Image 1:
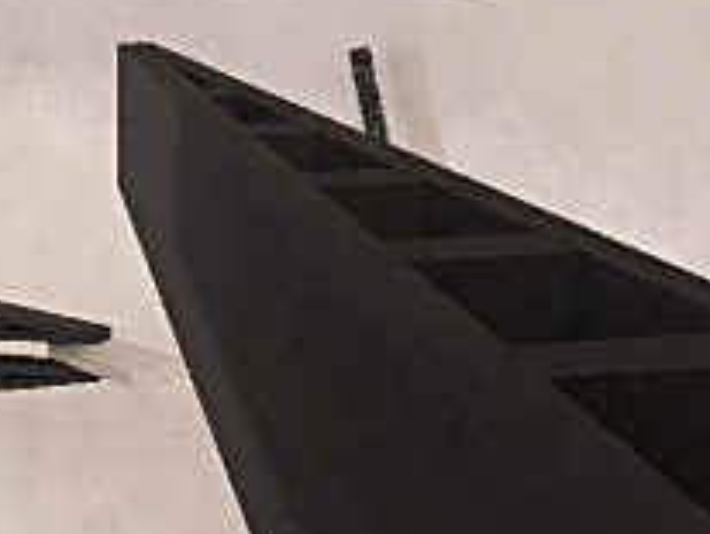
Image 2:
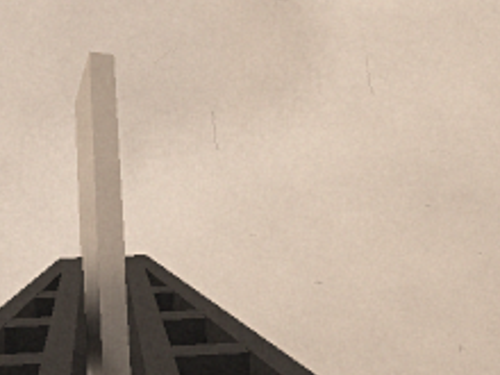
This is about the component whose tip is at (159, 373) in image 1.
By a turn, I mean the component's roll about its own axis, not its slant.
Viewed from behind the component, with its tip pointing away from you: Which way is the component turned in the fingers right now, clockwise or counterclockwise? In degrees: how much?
Clockwise, 12°
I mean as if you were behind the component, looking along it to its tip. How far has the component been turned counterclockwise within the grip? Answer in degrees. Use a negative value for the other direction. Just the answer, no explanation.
-12
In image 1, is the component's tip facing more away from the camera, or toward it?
Toward
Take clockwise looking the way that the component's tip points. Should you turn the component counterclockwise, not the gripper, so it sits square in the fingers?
Yes
